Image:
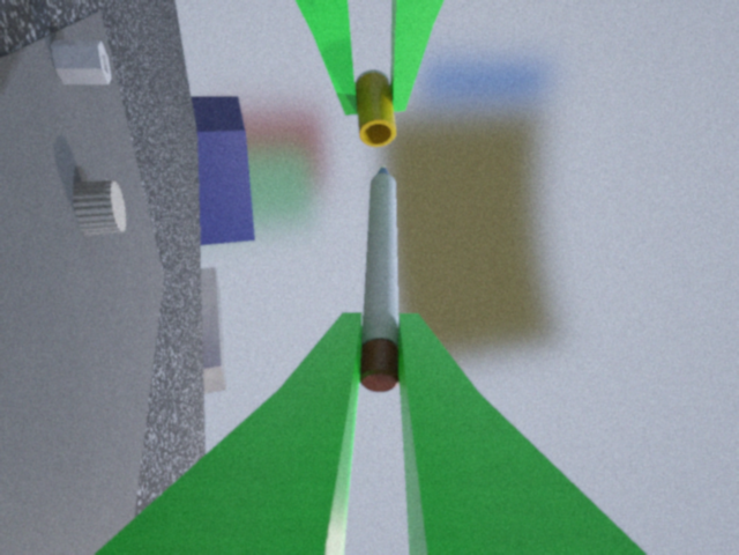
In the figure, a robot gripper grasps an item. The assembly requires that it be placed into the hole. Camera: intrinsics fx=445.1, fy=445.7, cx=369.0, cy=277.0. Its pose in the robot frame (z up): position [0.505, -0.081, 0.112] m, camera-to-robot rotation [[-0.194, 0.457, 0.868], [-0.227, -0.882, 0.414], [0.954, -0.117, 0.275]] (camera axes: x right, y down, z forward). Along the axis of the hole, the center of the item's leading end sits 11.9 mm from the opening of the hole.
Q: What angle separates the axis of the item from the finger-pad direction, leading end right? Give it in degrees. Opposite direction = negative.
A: 0
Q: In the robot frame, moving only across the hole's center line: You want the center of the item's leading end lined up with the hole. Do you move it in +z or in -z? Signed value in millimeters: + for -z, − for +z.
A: 4.1
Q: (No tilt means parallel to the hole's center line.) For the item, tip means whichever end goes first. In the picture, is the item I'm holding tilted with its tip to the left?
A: No
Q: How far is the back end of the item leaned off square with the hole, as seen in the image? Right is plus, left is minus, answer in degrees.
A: -4°
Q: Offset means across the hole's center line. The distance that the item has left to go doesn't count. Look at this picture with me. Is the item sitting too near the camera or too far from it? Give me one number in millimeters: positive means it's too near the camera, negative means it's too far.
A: -10.8 mm
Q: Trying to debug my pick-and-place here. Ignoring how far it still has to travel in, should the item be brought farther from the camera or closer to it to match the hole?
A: Closer
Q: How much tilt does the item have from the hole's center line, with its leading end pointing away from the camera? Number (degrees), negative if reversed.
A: 19
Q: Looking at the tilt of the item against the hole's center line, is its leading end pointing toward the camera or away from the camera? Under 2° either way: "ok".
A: Away
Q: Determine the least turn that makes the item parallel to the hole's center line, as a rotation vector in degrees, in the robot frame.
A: [-9, -3, 17]
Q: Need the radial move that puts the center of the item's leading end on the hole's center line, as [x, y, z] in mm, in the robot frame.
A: [-10.0, 0.7, -4.1]
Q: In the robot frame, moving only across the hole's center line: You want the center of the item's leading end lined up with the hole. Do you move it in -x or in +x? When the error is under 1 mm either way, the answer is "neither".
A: -x
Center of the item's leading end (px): (383, 165)
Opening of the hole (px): (377, 134)
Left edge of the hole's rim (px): (363, 136)
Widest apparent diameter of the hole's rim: 28 px
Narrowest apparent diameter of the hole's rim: 21 px
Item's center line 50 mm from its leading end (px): (382, 222)
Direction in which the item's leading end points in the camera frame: [0.03, -0.70, 0.72]
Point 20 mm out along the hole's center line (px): (380, 163)
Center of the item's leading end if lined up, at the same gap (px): (379, 151)
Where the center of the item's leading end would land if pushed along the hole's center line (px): (381, 148)
